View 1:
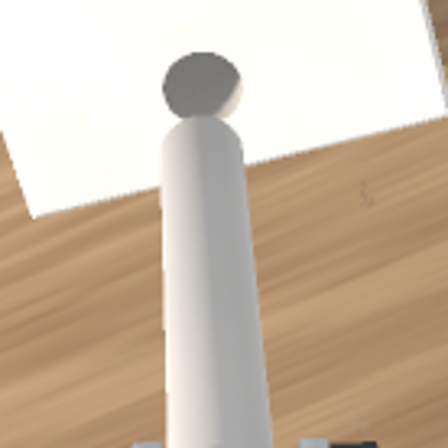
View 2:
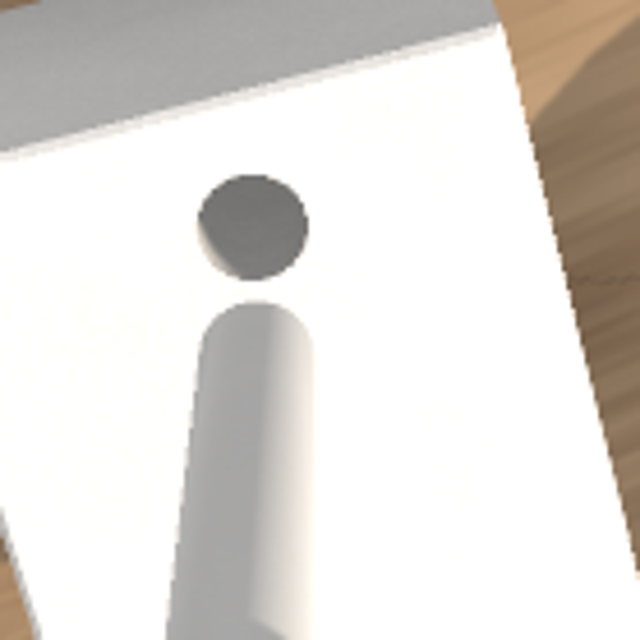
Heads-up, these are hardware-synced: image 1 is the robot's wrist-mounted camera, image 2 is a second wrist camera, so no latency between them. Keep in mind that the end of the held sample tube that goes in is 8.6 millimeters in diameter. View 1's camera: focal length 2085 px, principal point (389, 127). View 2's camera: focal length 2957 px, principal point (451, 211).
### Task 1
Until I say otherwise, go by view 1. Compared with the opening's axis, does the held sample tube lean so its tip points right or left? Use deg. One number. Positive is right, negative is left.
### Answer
-2
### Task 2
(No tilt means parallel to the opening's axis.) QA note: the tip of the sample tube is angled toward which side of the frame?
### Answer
Left
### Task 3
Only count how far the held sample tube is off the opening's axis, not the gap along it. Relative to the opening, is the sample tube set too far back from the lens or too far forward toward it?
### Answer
Too far forward toward the lens, 2.9 mm.
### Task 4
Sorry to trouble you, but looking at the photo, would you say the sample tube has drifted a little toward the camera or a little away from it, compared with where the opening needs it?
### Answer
toward
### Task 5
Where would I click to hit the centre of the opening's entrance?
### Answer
(202, 88)
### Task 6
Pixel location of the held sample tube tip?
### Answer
(201, 148)
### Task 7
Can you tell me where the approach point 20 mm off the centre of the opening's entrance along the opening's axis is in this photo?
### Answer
(202, 167)
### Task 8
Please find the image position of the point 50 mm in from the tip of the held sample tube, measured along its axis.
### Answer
(219, 428)
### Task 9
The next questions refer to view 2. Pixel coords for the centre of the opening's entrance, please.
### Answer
(252, 227)
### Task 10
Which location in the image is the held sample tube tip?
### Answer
(257, 352)
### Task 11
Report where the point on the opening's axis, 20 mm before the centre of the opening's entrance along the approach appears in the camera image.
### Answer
(256, 307)
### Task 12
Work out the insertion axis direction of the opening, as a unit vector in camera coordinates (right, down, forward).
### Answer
[-0.08, -0.29, 0.95]
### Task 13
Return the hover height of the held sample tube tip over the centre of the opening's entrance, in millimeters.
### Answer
21.7 mm
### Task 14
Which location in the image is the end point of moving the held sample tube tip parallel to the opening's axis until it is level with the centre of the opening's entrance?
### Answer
(253, 262)
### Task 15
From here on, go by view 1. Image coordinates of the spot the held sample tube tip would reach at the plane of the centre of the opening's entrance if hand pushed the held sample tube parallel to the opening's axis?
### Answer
(202, 64)
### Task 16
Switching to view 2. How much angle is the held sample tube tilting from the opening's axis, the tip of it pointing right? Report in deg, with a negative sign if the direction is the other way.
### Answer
+2
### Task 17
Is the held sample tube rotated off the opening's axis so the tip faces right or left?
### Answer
Right
